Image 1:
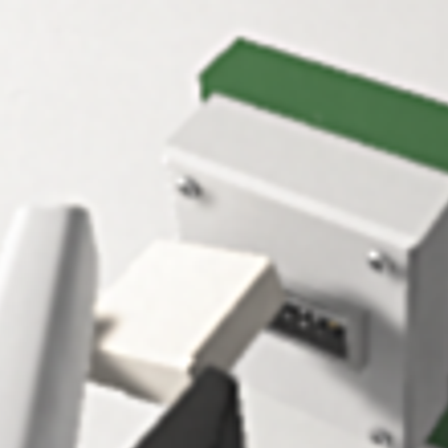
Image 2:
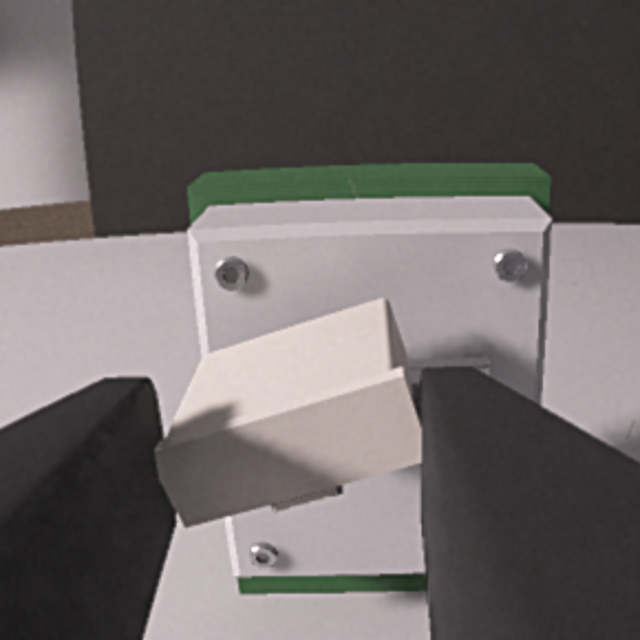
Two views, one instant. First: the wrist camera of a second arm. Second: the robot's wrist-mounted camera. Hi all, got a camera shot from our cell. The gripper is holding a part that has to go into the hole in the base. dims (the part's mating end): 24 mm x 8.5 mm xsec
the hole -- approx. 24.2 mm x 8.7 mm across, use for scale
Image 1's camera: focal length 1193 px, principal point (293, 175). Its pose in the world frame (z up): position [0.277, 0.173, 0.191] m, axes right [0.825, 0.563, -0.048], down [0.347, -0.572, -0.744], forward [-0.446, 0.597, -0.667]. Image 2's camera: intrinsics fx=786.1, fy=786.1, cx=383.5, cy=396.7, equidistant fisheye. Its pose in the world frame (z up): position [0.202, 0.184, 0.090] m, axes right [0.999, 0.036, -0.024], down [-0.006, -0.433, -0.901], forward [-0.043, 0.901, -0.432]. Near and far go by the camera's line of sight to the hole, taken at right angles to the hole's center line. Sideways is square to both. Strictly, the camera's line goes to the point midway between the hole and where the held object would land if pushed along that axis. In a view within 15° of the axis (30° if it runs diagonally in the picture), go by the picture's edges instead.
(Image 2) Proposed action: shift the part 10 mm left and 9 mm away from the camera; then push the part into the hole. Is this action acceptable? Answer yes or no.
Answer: No. That move goes the wrong way. Twist the part 16 deg clockwise, as seen from its back end. Move the part 10 mm right and 9 mm away from the camera. Then push it straight in.
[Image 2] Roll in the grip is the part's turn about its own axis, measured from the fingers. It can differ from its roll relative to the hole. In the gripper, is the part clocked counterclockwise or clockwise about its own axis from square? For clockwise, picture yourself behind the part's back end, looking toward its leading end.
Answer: Counterclockwise
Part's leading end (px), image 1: (220, 268)
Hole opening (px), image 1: (282, 316)
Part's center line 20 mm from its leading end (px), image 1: (147, 354)
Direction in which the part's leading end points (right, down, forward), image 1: [0.51, -0.59, 0.63]
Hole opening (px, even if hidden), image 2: (379, 415)
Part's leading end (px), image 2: (303, 357)
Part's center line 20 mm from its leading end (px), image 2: (290, 435)
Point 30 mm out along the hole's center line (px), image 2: (383, 555)
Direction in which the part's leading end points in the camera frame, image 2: [-0.03, -0.43, 0.90]
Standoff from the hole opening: 3 mm
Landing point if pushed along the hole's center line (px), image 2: (305, 347)
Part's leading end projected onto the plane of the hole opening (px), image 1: (231, 256)
